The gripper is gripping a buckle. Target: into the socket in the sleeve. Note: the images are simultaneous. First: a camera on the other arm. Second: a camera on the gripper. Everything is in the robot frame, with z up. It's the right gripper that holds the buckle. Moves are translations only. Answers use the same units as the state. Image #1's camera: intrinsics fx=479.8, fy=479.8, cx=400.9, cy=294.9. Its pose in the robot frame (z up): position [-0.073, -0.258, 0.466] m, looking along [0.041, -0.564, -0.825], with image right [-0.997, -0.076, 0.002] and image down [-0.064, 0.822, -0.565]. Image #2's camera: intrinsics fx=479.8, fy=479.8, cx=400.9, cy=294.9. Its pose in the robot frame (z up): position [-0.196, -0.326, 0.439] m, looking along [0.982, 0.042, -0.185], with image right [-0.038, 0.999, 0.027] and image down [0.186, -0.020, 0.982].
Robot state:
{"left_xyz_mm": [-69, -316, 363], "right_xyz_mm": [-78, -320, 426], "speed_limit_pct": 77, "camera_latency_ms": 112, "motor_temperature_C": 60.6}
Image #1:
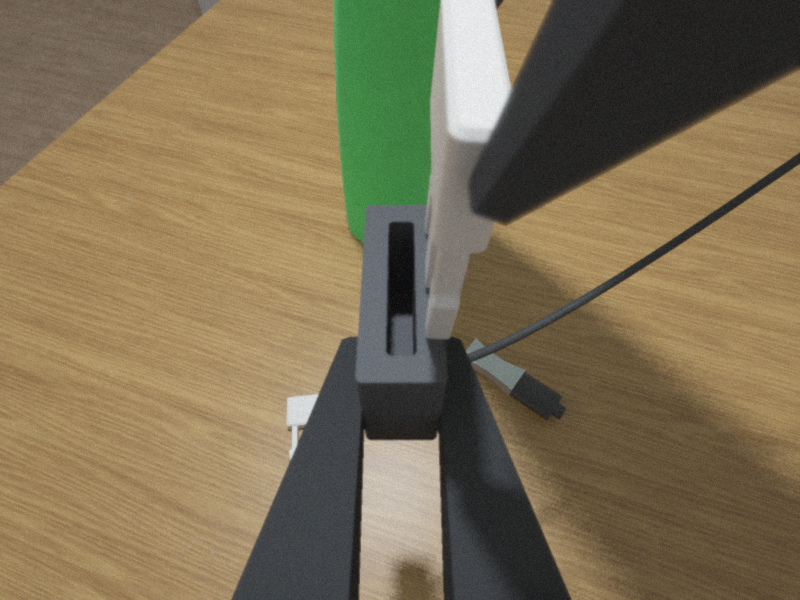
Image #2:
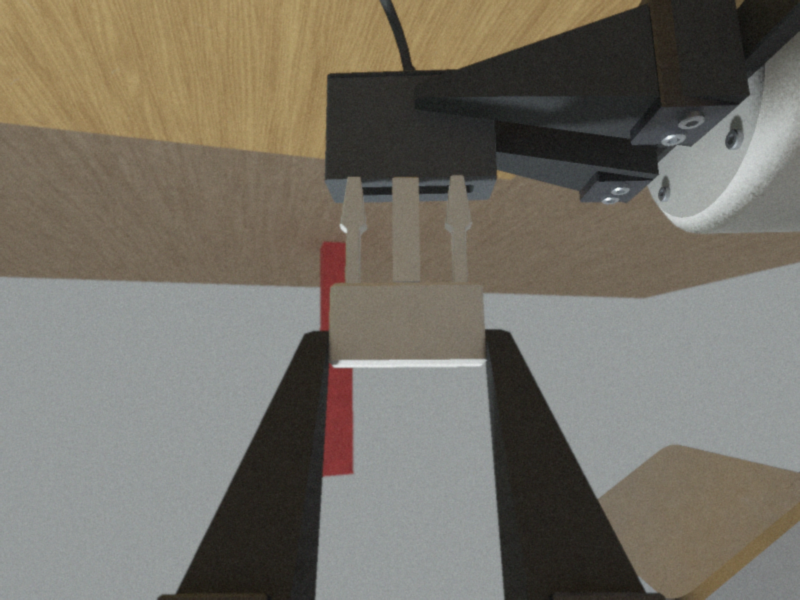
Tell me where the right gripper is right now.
[-78, -320, 426]
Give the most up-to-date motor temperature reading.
60.6 C
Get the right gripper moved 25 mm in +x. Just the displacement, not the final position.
[25, 0, 0]
